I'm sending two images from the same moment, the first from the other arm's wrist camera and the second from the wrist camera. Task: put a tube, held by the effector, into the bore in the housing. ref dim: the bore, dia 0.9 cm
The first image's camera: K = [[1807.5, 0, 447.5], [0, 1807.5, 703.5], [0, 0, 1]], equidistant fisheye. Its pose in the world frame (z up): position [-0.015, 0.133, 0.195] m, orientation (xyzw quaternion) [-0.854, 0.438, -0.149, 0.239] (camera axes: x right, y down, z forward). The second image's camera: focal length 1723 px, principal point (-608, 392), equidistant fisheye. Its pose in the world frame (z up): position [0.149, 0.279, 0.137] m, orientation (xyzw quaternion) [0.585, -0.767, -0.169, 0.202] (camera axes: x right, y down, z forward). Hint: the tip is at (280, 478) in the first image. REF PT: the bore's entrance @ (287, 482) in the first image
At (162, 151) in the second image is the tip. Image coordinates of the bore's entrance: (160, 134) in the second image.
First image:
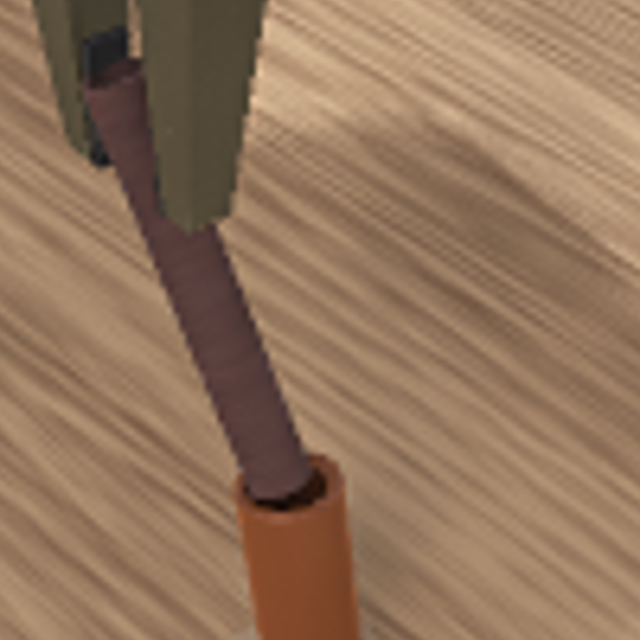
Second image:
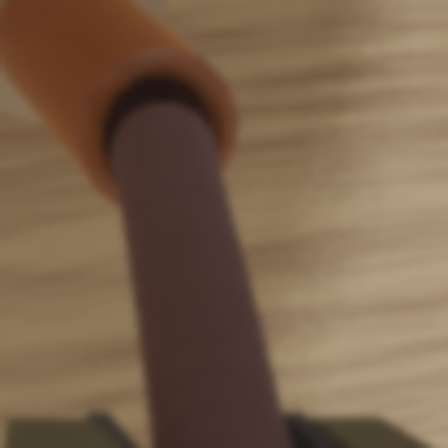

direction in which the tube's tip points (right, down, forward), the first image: [0.27, 0.72, 0.64]
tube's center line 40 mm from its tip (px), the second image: (220, 444)
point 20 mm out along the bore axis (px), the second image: (252, 231)
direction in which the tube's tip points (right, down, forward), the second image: [0.30, -0.53, 0.80]
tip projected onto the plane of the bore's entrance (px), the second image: (158, 146)
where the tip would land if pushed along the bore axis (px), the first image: (281, 485)
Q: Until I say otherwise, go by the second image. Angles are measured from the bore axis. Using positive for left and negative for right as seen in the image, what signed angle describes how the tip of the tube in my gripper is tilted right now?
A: -12°
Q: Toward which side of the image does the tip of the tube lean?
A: Right
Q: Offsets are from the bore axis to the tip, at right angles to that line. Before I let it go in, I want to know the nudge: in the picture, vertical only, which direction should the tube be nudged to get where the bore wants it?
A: Up
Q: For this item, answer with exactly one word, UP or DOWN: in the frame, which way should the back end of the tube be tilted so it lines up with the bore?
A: UP
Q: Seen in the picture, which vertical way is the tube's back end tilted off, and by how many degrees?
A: Down, 6°
